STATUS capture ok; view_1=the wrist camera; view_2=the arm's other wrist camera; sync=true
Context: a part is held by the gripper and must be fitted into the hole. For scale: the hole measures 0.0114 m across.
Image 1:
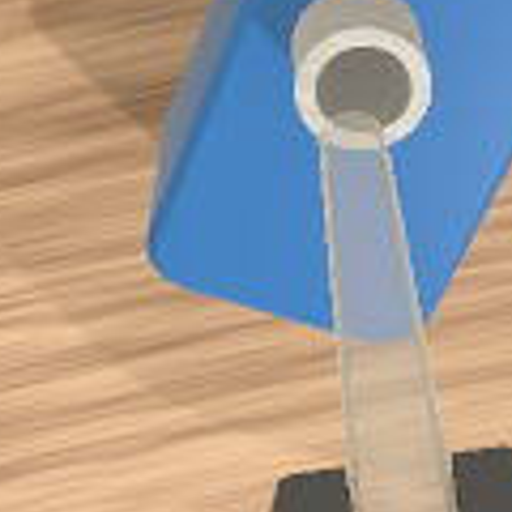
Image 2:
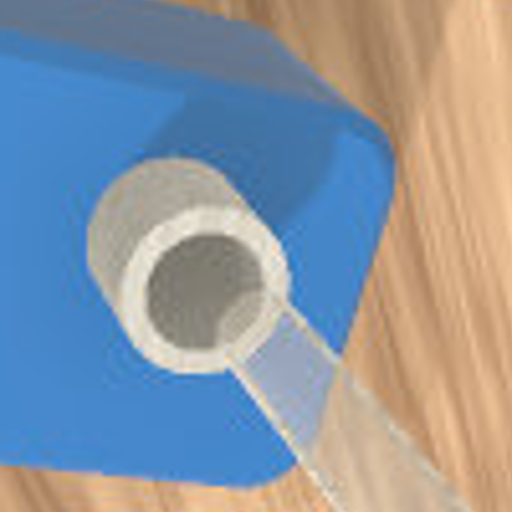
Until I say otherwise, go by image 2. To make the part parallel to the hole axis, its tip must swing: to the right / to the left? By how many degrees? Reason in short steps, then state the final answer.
Tip at (257, 331)
20 mm back along its center line: (348, 444)
If it were straight, that would be at (341, 445)
The difference has a component of 7.3 px to the right
At about 12.74 px/mm, that's 7.3 / 12.74 = 0.6 mm
Its tail end leans asin(0.6 / 20) = 2° that way, so its tip points to the left
Answer: 2 deg right
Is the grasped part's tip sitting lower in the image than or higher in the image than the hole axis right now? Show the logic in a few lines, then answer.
Tip at (257, 331), hole at (205, 293)
Gap along the axis ≈ 13.2 mm
Pushed straight in, it lands at (211, 269)
Its miss has a component of 22.6 px toward the top of the picture
Scale that way ≈ 10.47 px/mm
Offset = 22.6 / 10.47 = 2.2 mm
Answer: Higher
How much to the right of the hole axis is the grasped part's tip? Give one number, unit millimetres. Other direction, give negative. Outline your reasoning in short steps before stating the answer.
Tip at (257, 331), hole at (205, 293)
Gap along the axis ≈ 13.2 mm
Pushed straight in, it lands at (211, 269)
Its miss has a component of 7.1 px to the right
Scale that way ≈ 10.67 px/mm
Offset = 7.1 / 10.67 = 0.7 mm
Answer: 0.7
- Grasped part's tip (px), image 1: (352, 141)
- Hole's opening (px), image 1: (363, 90)
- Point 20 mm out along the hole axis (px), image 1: (377, 181)
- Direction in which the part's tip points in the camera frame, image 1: [-0.06, -0.38, 0.92]
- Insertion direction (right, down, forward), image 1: [-0.05, -0.40, 0.91]
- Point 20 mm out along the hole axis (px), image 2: (276, 392)
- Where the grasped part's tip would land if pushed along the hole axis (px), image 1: (345, 84)
